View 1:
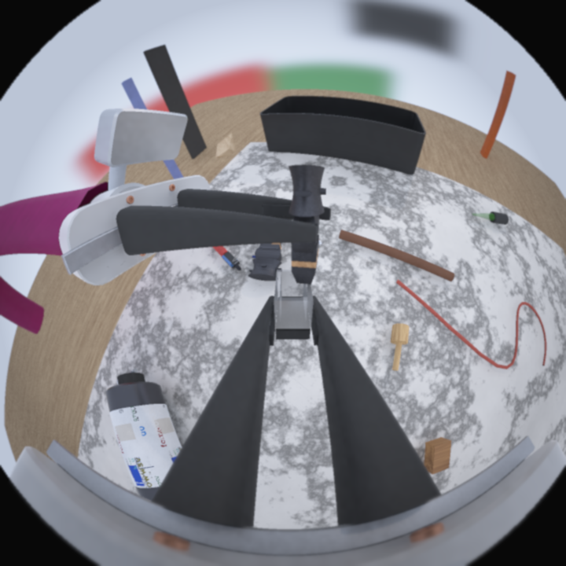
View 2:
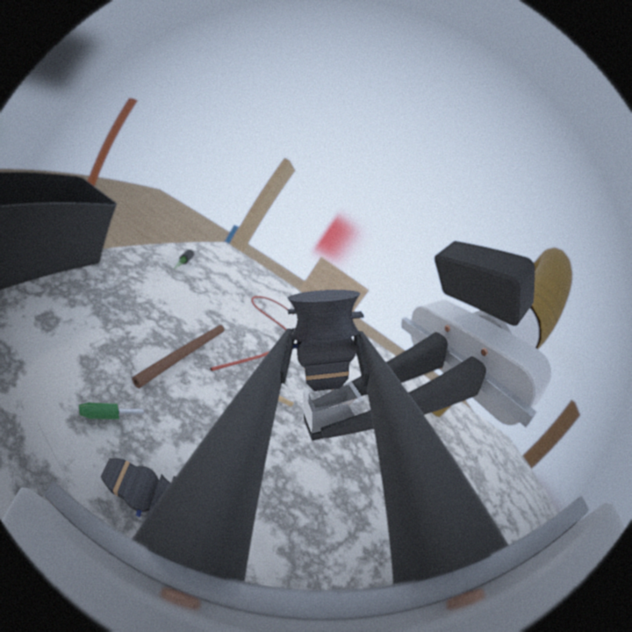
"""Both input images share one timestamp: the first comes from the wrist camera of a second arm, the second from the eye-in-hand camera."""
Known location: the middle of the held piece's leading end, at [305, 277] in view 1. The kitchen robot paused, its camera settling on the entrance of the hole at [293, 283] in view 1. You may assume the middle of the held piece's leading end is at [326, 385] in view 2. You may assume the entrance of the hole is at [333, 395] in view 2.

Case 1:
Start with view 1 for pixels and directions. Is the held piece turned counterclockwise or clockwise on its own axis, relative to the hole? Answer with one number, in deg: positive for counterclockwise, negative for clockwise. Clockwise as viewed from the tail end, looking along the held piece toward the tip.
-11
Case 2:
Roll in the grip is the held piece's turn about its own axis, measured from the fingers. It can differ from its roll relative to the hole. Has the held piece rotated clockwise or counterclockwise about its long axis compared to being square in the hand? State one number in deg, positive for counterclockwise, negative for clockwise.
8
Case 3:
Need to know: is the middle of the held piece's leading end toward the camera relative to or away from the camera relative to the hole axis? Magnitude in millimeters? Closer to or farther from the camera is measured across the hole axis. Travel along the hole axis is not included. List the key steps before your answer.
View 1: tip at [305, 277], hole at [293, 283]
View 2: tip at [326, 385], hole at [333, 395]
Let g be the gap along the axis, d the offset away from view 1's camera, and s the offset to the right in view 1
s ≈ 5.6 mm
In view 1 it looks 2.8 mm out along the axis: 0.85 g + 0.52 d - 0.02 s = 2.8
In view 2 it looks -3.9 mm across the axis (right is positive): -0.94 d - 0.35 s = -3.9
Solving: g = 2.2 mm, d = 2.1 mm
Answer: Away, 2.1 mm
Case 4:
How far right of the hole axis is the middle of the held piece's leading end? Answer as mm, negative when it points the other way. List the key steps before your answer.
Tip at [305, 277], hole at [293, 283]
Gap along the axis ≈ 2.1 mm
Pushed straight in, it lands at [305, 281]
Its miss has a component of 12.4 px right
Scale that way ≈ 2.22 px/mm
Offset = 12.4 / 2.22 = 5.6 mm
Answer: 5.6
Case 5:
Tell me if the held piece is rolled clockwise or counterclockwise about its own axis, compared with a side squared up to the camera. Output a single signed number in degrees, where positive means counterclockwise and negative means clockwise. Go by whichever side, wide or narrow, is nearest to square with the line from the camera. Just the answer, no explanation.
-6
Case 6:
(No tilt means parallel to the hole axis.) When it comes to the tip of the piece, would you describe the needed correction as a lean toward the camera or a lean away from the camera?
Away
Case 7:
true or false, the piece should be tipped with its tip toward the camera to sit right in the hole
false
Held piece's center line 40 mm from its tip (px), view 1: [307, 185]
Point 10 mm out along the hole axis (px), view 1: [293, 263]
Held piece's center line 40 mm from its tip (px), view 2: [324, 311]
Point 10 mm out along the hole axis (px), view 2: [334, 379]
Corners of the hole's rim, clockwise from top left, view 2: [308, 392], [348, 384], [358, 398], [315, 408]
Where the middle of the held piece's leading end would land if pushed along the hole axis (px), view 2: [326, 389]
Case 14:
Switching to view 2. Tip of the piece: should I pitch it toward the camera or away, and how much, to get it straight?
Toward, 2°
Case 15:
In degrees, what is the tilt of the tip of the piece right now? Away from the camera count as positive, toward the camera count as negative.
+2°
